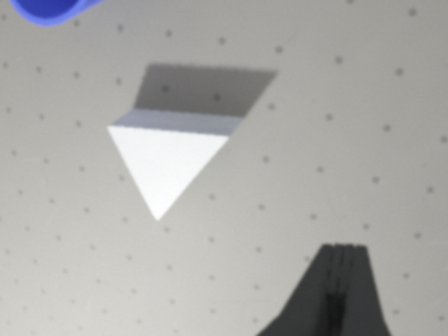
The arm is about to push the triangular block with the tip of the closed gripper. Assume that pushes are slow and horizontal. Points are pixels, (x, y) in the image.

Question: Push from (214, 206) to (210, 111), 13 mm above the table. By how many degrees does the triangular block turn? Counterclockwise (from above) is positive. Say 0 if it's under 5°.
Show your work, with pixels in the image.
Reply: In the image, it goes mostly up.
The center of mass is at (172, 151).
The push's line passes right of the center of mass.
Pushing up, right of the center of mass, turns it counterclockwise.
Answer: 32
